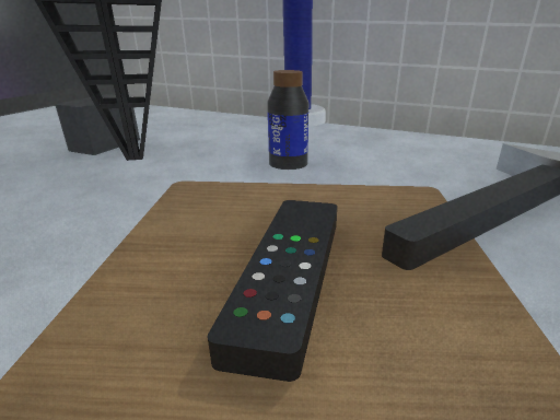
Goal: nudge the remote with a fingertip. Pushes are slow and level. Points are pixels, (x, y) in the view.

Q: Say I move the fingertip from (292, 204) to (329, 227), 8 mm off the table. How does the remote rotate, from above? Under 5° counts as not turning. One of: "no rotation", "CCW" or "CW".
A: CW
